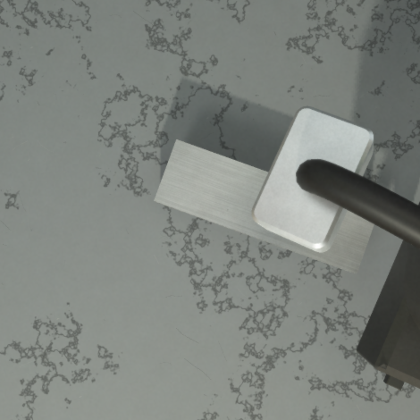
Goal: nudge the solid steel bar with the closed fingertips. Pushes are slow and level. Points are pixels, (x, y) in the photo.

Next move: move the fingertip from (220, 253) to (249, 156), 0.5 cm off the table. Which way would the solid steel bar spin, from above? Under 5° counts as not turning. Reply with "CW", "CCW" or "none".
CW

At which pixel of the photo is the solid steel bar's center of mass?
(264, 207)
